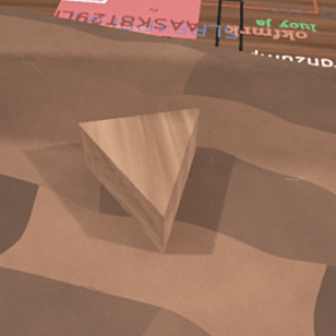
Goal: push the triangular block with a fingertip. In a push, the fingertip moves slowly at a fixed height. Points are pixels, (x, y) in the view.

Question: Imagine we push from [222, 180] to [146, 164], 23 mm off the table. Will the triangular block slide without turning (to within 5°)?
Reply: No.
